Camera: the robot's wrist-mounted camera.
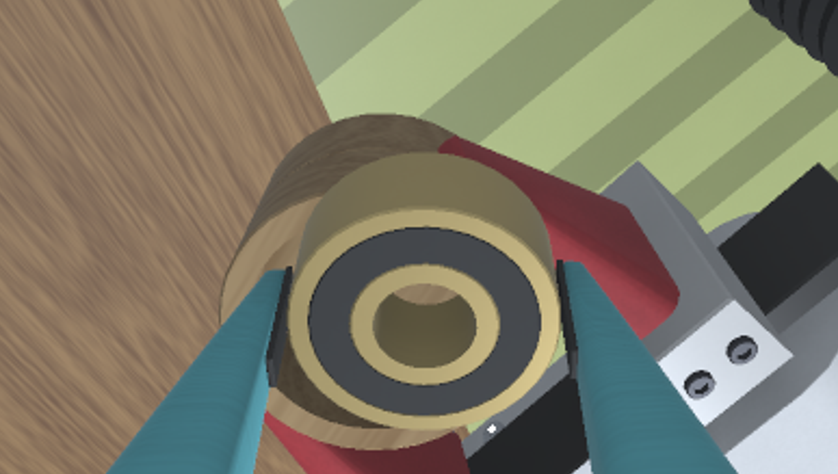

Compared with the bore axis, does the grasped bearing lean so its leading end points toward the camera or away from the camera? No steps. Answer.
Toward

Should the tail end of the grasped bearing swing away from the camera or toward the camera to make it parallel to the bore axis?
Toward

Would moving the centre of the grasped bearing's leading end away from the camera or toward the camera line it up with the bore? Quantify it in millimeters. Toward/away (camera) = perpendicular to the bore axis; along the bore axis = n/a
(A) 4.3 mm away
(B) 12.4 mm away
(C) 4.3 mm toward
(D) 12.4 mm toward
B

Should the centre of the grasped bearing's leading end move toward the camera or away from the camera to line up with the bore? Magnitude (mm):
Away, 12.4 mm

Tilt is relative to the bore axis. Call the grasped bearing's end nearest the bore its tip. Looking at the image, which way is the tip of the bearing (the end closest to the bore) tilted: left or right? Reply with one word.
left
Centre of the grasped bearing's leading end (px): (426, 265)
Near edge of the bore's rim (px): (384, 218)
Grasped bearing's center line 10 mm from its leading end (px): (425, 307)
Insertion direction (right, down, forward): [0.00, -0.43, 0.90]
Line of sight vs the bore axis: 30°
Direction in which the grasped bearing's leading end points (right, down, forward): [-0.03, -0.52, 0.85]
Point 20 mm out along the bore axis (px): (353, 407)
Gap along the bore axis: 2.8 mm
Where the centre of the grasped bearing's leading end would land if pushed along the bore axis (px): (427, 256)
